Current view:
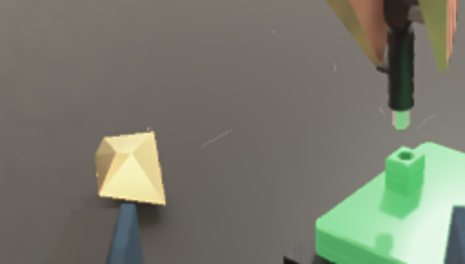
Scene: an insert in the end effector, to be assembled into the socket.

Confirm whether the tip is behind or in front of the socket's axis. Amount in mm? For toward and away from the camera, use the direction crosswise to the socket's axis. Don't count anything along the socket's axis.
in front, 0.5 mm
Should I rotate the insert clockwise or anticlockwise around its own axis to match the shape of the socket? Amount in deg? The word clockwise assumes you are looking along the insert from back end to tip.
Can't tell exactly from this view: probably between 27° clockwise and 21° anticlockwise. I'd look again from closer, or from another side.
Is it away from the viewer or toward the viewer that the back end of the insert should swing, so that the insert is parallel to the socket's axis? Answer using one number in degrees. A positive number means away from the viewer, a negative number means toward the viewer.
12
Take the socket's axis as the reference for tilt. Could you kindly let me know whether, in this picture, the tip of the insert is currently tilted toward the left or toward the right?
The tip is tilted toward the right.
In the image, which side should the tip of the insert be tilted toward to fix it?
Left
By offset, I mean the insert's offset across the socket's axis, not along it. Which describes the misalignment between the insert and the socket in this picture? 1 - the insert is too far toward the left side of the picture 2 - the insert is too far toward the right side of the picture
1
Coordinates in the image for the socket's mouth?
[405, 155]
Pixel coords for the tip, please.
[401, 124]
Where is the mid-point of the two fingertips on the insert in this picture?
[415, 45]
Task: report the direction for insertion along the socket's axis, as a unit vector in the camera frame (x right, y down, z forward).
[0.03, 0.84, 0.55]
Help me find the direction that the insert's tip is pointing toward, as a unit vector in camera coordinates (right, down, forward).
[0.10, 0.71, 0.70]
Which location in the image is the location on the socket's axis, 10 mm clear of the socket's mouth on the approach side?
[407, 122]
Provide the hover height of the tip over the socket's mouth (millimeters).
9.8 mm
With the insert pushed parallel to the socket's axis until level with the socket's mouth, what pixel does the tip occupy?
[399, 156]
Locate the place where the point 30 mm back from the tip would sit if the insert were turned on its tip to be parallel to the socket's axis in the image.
[406, 16]
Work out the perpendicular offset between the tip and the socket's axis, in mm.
1.8 mm
